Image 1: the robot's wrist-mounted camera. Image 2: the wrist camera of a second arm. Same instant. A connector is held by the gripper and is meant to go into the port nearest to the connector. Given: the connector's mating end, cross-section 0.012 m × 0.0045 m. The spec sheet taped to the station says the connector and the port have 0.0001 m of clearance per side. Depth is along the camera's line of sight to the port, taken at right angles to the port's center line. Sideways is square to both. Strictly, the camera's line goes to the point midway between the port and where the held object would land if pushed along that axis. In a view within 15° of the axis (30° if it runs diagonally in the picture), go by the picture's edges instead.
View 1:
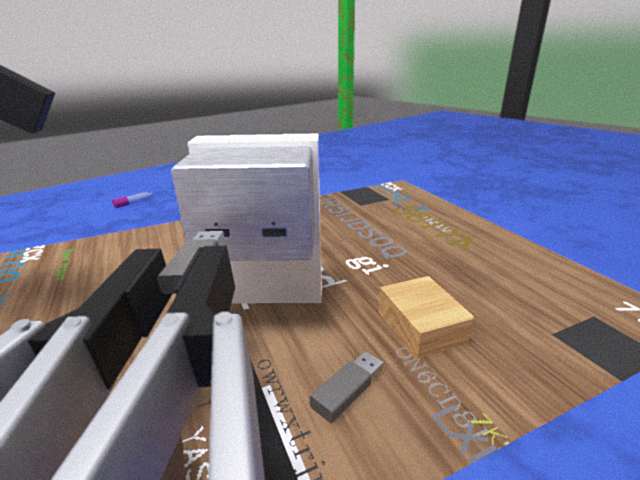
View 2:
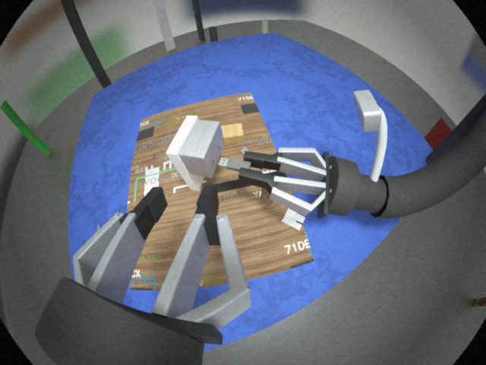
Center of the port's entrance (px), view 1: [217, 233]
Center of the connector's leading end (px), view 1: [211, 235]
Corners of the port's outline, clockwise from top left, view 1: [204, 229], [229, 228], [230, 237], [206, 237]
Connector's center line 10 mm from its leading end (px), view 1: [204, 245]
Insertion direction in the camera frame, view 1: [0.02, -0.46, 0.89]
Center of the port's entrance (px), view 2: [213, 162]
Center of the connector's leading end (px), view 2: [219, 161]
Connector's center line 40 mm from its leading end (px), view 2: [248, 167]
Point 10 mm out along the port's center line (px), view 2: [220, 163]
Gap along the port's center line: 9.6 mm
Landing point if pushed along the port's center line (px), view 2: [213, 160]
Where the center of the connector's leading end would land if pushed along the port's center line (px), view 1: [217, 226]

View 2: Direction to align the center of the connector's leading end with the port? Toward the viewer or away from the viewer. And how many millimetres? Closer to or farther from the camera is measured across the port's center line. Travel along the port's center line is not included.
Away, 3.1 mm

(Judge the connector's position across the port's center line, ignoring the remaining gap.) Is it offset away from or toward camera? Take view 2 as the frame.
Toward

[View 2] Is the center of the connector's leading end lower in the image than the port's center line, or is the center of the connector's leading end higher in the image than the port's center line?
Higher

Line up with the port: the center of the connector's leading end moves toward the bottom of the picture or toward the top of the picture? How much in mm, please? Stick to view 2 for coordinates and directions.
Down, 2.1 mm

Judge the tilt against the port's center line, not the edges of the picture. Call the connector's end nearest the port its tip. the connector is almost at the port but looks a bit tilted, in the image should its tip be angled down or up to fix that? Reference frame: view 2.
its tip should be angled down.

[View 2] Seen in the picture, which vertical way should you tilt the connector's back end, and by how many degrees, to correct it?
Up, 2°

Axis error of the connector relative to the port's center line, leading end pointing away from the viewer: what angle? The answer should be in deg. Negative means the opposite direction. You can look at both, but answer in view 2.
1

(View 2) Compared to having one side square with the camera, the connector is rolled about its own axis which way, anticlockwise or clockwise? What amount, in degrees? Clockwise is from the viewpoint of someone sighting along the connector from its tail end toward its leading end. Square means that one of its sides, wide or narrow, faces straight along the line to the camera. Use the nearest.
Hard to tell from this view: somewhere between 52° clockwise and 1° anticlockwise. I'd look again from closer, or from another side.

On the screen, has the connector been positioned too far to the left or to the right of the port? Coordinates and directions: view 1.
It has been positioned too far to the left.
